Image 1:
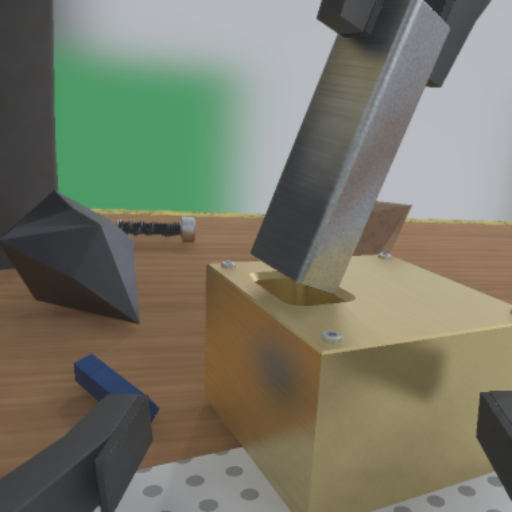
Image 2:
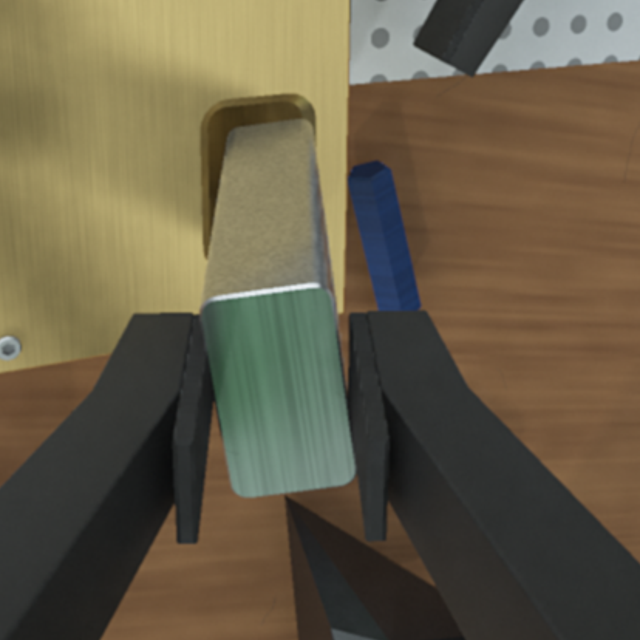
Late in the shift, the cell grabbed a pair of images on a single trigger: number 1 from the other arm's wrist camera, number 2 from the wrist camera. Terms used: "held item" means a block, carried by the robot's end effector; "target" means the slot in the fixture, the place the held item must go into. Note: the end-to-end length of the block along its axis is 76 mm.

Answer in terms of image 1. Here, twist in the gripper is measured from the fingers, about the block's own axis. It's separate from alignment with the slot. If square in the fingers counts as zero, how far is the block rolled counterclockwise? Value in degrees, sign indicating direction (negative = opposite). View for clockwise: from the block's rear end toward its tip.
+8
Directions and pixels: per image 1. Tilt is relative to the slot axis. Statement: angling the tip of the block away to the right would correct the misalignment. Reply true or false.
true
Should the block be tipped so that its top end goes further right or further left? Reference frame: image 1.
left
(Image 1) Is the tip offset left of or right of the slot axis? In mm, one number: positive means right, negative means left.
-2.6
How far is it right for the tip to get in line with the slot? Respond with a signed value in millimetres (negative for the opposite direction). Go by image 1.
+2.6
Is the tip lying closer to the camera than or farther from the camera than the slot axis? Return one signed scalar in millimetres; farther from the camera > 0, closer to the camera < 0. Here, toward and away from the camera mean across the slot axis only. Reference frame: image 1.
-0.5
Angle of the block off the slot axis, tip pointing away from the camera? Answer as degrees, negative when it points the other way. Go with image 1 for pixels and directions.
-9
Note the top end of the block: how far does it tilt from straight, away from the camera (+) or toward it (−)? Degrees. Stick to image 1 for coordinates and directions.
9°
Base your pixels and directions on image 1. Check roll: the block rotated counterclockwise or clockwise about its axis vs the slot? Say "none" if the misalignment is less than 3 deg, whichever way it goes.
Counterclockwise
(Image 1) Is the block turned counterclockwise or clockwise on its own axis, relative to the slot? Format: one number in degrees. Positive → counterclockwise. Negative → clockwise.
+8
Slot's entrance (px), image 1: x=299, y=286
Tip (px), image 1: x=291, y=274
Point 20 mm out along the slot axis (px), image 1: x=304, y=217
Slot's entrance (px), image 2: x=259, y=184
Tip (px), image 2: x=279, y=192
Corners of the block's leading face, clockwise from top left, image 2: x=225, y=128, x=311, y=116, x=330, y=254, x=248, y=266
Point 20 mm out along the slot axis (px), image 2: x=299, y=220
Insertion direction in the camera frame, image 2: [-0.37, -0.31, 0.88]
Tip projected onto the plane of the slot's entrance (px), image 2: x=272, y=186
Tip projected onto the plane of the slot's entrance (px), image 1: x=290, y=285
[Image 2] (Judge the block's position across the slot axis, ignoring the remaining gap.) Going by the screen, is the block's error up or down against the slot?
The error is down on the screen.
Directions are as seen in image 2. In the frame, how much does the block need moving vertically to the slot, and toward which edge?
0.9 mm, toward the top edge
